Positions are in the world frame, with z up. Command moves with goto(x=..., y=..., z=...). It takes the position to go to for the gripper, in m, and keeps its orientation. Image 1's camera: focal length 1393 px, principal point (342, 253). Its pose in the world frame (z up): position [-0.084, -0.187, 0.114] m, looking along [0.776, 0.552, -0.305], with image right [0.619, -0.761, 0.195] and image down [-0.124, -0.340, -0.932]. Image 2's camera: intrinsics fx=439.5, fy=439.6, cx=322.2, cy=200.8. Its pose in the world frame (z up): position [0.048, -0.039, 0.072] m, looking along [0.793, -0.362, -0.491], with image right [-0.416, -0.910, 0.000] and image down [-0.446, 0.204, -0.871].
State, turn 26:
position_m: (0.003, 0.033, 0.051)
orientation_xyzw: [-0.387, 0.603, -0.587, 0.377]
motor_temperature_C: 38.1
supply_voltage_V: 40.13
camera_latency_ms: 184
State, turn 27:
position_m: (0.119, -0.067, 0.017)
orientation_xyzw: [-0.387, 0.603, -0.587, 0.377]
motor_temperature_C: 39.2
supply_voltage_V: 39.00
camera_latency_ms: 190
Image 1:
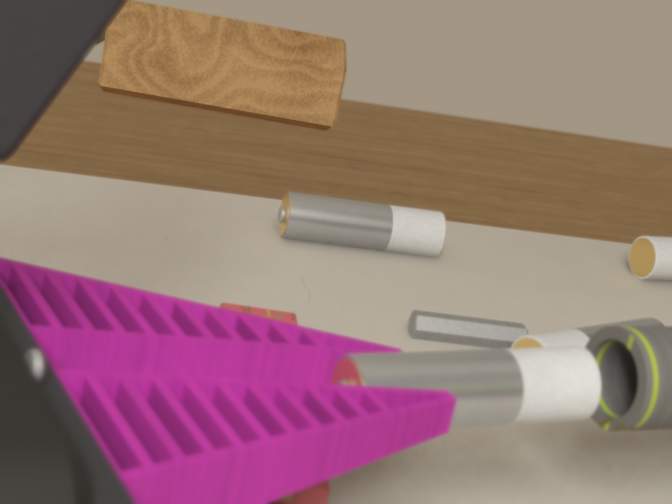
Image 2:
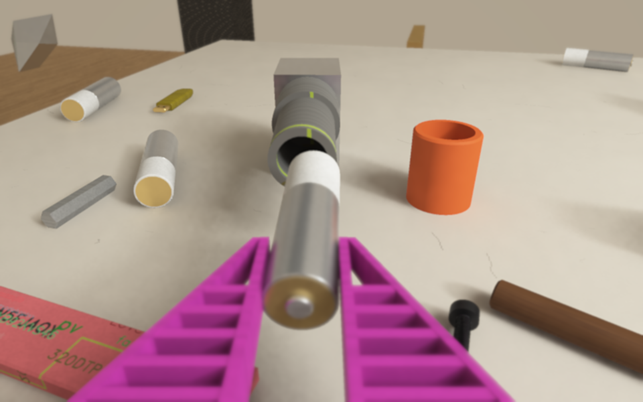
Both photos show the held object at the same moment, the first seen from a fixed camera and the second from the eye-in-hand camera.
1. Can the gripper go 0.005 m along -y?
goto(x=0.119, y=-0.072, z=0.017)
